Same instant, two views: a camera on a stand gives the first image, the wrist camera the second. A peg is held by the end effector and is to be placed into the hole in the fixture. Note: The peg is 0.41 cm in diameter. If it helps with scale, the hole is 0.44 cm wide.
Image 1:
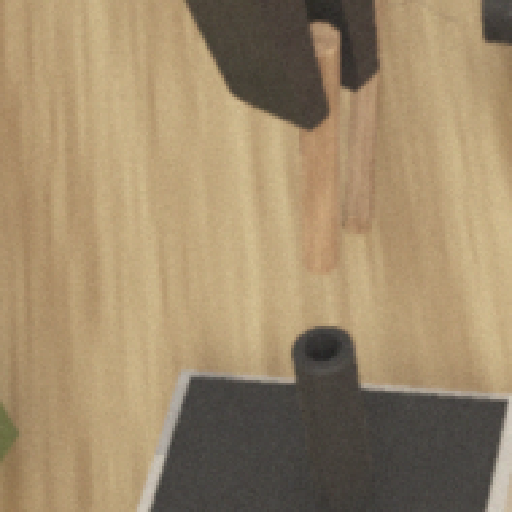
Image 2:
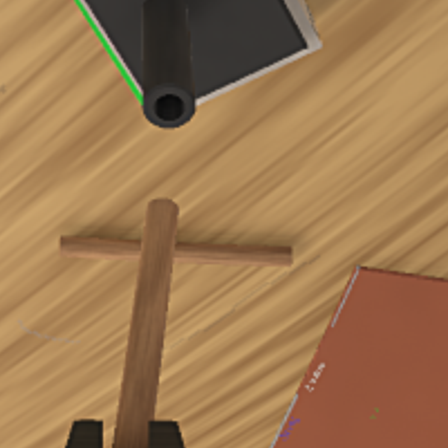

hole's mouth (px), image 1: (322, 347)
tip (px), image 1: (320, 260)
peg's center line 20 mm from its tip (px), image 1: (319, 169)
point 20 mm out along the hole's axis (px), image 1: (304, 232)
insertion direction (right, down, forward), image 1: [-0.03, 0.70, 0.71]
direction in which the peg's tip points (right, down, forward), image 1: [-0.15, 0.52, 0.84]
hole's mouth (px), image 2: (169, 107)
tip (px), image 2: (163, 207)
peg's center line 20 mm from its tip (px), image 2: (145, 340)
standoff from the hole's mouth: 1.84 cm
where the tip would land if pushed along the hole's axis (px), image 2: (160, 126)
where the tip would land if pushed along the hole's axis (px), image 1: (336, 365)

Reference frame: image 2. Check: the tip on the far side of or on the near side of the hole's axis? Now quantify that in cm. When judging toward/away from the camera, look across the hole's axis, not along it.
0.30 cm to the far side

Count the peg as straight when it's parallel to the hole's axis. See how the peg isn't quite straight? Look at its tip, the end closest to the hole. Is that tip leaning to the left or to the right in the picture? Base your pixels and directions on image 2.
Right

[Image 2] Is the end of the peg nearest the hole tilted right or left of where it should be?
right

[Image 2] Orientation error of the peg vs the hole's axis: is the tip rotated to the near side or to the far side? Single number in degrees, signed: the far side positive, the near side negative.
-13

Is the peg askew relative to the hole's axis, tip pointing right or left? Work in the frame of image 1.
left

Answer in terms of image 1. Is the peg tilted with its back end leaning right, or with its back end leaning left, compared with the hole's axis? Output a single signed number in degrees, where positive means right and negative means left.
4
